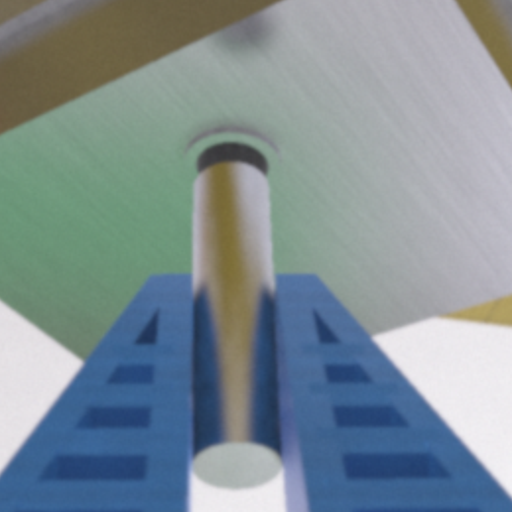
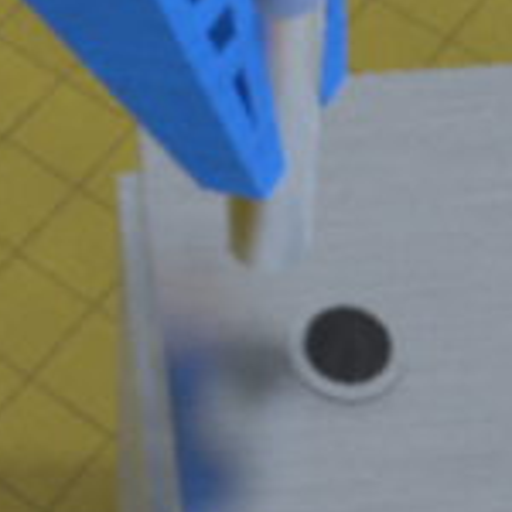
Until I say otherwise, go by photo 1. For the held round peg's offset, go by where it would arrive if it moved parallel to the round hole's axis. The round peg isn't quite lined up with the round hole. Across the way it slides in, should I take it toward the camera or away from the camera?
away
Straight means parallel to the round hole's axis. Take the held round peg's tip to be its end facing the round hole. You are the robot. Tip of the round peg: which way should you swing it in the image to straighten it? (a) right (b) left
a
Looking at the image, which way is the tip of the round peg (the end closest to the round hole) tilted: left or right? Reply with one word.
left
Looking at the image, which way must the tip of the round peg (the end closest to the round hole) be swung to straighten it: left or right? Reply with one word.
right
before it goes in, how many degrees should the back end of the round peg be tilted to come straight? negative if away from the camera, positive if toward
-4°
